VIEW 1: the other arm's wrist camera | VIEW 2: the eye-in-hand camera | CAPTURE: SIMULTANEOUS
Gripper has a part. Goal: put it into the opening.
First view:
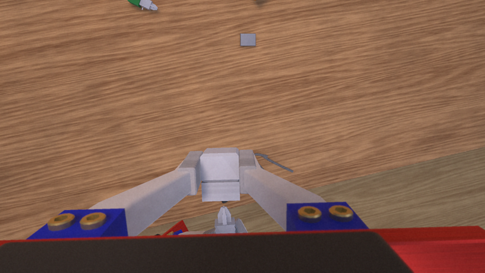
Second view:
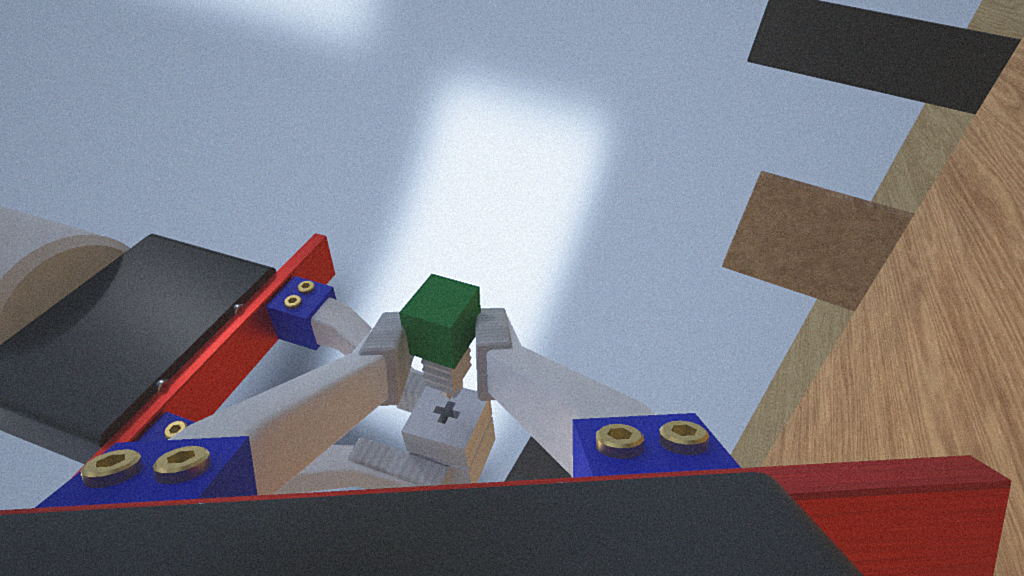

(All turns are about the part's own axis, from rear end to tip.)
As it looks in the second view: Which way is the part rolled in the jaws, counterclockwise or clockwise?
Clockwise

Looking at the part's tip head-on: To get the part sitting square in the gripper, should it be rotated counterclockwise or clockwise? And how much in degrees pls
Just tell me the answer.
Clockwise, 26°

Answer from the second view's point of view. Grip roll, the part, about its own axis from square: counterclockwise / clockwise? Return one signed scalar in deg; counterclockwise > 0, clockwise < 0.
-26

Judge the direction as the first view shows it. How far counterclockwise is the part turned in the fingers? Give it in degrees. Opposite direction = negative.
26
